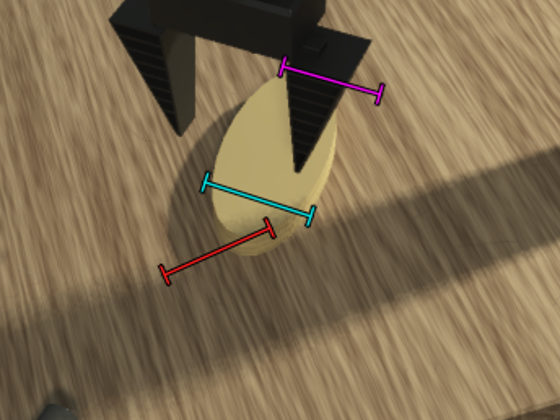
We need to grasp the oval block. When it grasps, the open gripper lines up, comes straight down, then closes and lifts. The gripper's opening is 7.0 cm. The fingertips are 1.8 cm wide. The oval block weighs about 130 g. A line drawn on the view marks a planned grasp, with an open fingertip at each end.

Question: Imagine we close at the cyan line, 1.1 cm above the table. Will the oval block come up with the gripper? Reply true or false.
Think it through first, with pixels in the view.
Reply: Open fingertips: (205, 182) and (310, 216)
Way in: clear.
The fingers overlap it by 0.7 cm from their tips.
Width at the pads: 6.1 cm
Once gripped, the pads press on it about 10° from head-on.
Weight: about 130 g
Center of mass: (276, 157), 3.8 cm horizontally from the middle of where it's gripped
The pads can hold that.
Answer: true
